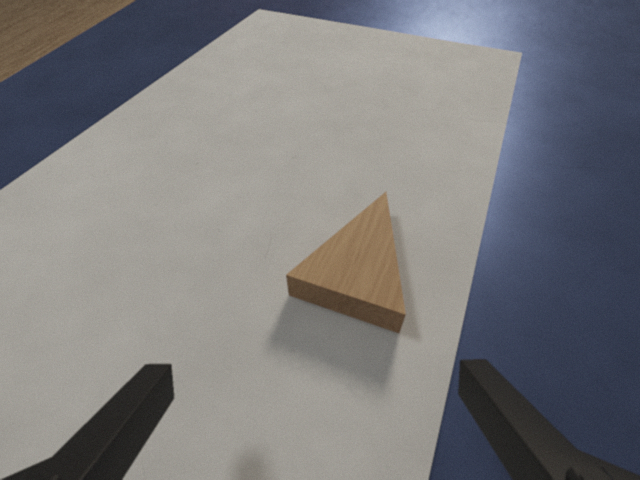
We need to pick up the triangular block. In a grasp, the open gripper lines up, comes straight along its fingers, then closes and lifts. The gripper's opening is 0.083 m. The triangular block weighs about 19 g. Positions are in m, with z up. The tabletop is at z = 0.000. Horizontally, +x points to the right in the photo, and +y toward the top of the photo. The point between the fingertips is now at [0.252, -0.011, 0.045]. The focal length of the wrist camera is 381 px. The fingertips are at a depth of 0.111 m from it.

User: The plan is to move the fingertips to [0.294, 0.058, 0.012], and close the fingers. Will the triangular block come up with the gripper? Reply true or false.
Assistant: false

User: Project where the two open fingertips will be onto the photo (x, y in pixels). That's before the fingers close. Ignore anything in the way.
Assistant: [318, 259] and [493, 257]

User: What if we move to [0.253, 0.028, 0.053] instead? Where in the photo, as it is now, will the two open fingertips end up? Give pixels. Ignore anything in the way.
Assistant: [196, 258] and [440, 255]

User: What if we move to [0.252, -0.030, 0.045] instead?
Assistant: [155, 455] and [475, 450]

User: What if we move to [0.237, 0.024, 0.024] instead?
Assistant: [173, 311] and [385, 308]
